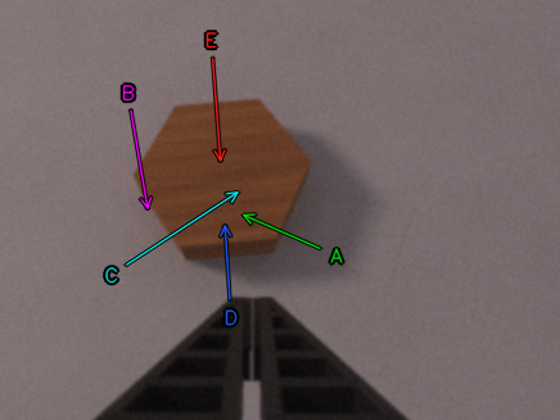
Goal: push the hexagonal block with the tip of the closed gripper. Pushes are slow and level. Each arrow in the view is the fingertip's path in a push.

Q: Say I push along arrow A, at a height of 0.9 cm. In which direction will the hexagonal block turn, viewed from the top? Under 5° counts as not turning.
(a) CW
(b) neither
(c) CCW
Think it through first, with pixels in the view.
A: The push goes from (320, 248) to (243, 215).
In the view, it goes mostly left.
The center of mass is at (223, 177).
The push's line passes below the center of mass.
Pushing left, below the center of mass, turns it clockwise.
Answer: a
